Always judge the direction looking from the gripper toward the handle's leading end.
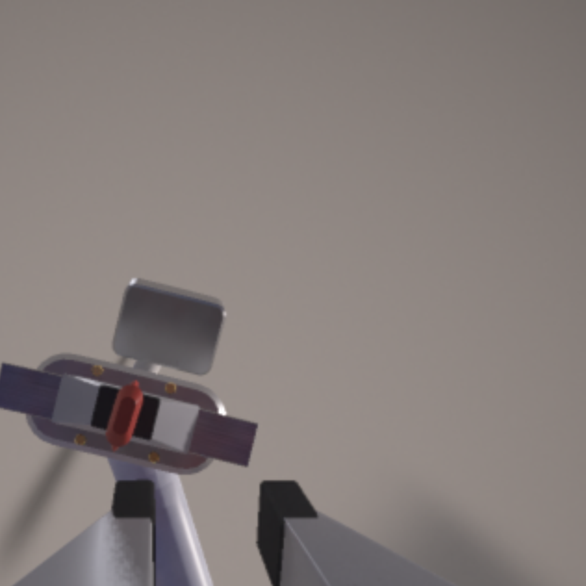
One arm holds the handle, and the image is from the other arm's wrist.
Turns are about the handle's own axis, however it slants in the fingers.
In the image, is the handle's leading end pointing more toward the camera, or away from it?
toward
